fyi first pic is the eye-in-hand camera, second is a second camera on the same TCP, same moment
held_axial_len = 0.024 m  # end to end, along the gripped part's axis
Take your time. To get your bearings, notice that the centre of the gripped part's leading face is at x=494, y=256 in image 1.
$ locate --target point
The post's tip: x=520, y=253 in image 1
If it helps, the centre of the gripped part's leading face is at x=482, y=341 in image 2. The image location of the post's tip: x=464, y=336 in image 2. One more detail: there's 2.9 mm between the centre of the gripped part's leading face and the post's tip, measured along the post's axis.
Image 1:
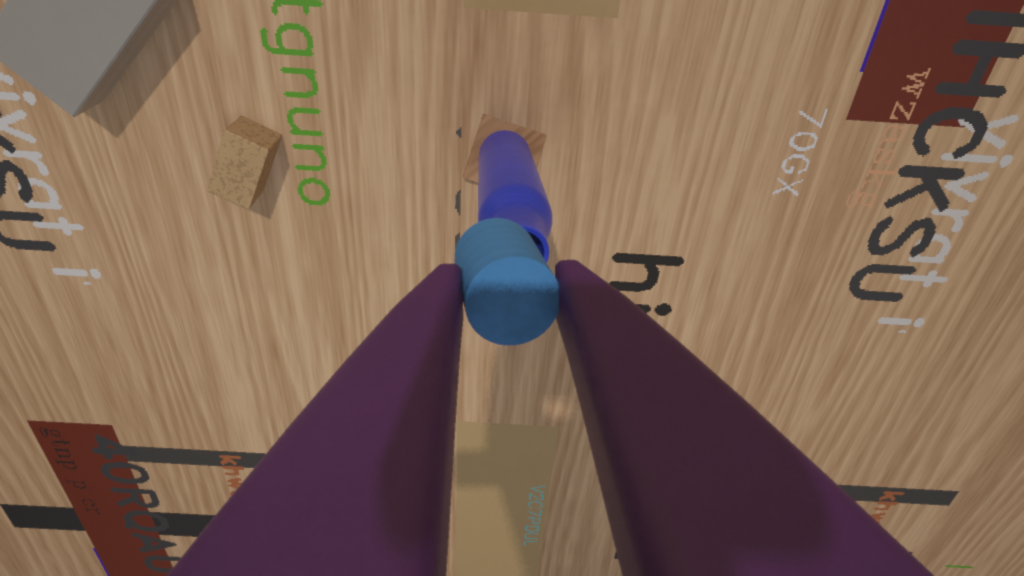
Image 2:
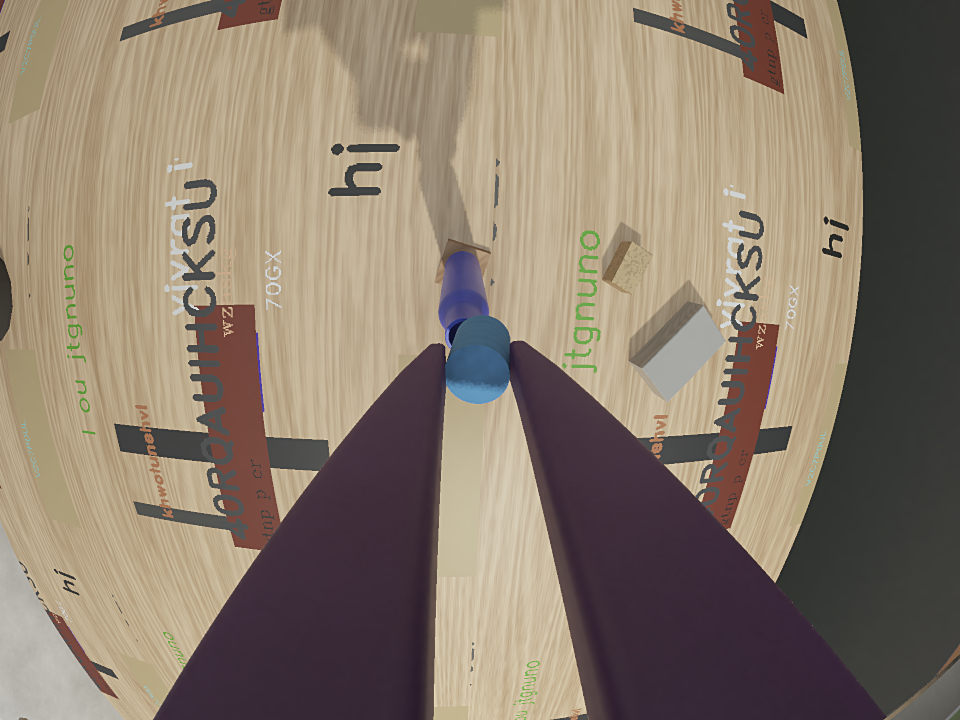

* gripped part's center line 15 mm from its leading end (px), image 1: x=505, y=283
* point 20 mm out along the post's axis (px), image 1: x=526, y=290
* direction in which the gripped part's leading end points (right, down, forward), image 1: [-0.16, -0.39, 0.91]
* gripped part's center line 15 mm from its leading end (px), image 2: x=479, y=361
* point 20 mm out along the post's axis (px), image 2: x=465, y=363
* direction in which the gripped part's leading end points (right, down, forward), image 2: [0.07, -0.42, 0.90]
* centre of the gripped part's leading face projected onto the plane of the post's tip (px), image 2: x=482, y=337
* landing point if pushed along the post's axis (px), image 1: x=494, y=252
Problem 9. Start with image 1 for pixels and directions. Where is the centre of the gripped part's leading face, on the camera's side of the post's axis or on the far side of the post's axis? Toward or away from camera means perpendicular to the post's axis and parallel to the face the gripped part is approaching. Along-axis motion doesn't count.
camera's side
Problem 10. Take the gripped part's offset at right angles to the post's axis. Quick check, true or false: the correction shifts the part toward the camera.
False
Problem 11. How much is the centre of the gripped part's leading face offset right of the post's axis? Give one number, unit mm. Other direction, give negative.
-5.6
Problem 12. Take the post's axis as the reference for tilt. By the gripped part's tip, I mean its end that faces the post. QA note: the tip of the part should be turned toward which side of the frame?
Right
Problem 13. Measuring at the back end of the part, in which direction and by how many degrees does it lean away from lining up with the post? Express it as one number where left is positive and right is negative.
-7°
